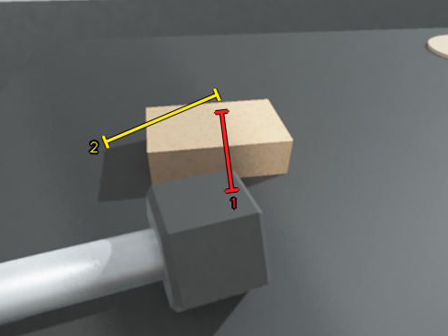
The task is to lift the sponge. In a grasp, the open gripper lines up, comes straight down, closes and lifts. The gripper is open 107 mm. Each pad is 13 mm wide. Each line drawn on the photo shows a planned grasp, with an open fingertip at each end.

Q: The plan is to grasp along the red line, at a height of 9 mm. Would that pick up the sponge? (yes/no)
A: yes
